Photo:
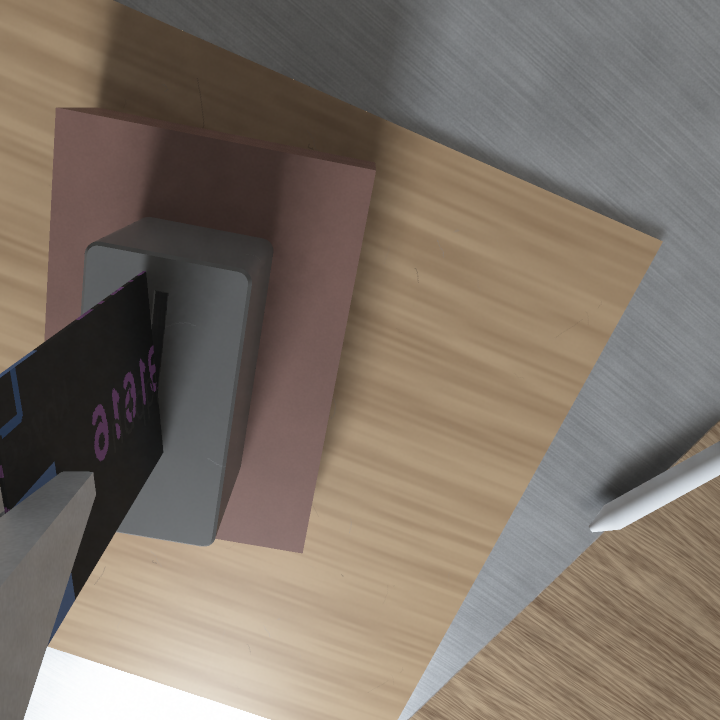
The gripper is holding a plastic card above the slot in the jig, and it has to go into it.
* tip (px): (153, 365)
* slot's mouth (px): (151, 387)
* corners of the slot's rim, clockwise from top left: (155, 291), (167, 293), (148, 475), (137, 473)
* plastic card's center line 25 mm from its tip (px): (125, 399)
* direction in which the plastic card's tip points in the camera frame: [0.01, -0.33, 0.94]
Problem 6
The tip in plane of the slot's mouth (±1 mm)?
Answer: yes
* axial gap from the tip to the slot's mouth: 0.2 mm
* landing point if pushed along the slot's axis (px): (153, 365)
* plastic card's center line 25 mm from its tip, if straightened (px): (125, 399)
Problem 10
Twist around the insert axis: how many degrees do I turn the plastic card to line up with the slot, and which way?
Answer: 11°, clockwise
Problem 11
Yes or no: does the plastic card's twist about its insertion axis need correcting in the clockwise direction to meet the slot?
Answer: Yes
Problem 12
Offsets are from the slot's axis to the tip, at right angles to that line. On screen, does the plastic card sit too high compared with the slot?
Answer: Yes
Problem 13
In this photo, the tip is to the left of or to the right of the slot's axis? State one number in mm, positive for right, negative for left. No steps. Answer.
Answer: 1.3
